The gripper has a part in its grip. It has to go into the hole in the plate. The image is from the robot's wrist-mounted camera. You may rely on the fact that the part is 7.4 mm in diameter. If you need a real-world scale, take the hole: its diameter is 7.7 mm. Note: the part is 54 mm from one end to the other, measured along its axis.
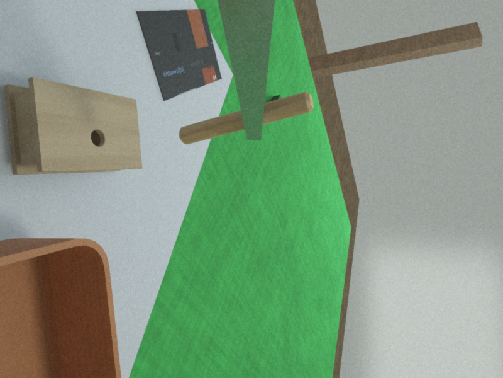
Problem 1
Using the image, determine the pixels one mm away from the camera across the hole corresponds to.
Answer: 1.7
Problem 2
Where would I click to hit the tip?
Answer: [182, 136]
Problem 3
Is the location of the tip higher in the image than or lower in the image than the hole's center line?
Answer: lower
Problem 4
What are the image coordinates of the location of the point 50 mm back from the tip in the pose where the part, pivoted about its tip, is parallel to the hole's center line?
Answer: [300, 119]
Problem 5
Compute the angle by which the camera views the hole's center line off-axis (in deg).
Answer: 43°
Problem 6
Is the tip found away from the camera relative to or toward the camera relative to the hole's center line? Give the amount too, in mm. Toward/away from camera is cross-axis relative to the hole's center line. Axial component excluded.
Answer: away, 0.9 mm
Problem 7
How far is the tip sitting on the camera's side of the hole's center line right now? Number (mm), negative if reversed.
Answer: -0.9
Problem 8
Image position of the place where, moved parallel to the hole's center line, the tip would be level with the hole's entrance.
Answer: [101, 147]
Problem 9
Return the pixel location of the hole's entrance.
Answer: [98, 137]
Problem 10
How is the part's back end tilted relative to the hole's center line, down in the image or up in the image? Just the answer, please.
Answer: up
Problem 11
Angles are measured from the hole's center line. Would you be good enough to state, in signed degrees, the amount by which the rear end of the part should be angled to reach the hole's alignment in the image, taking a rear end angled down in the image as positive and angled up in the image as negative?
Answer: +6°
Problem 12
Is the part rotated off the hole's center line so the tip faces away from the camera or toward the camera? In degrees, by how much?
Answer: toward, 4°
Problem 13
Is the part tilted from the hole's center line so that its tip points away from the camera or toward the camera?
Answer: toward
